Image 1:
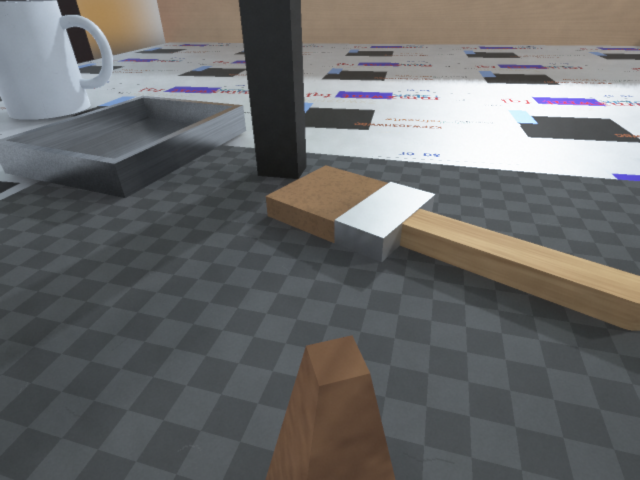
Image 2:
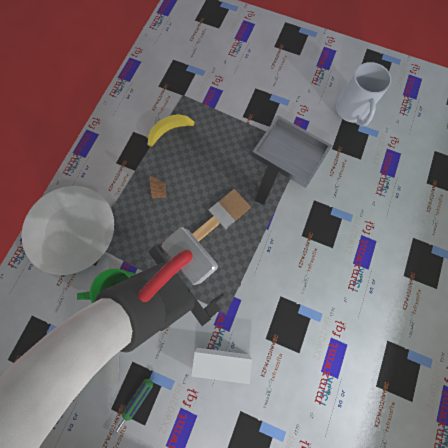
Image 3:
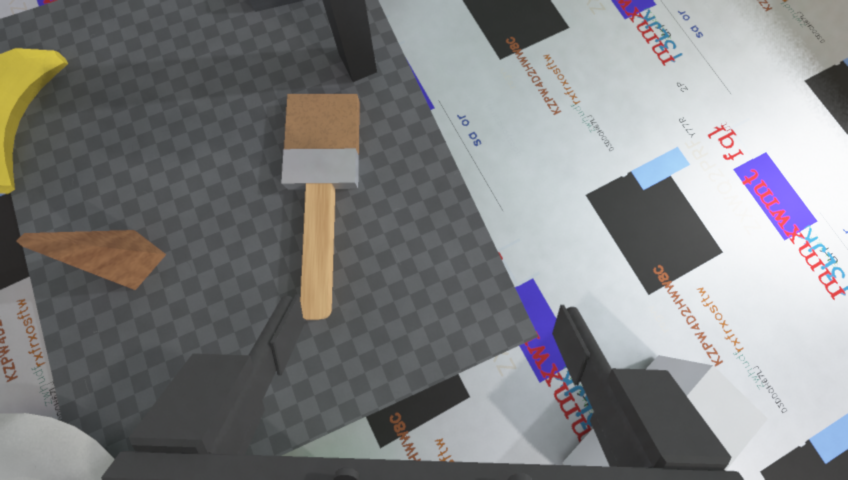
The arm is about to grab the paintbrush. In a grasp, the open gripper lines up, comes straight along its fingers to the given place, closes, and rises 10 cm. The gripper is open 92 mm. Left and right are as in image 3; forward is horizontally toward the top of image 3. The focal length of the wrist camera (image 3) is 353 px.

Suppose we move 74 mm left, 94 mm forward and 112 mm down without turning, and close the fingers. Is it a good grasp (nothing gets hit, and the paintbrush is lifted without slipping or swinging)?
Yes.
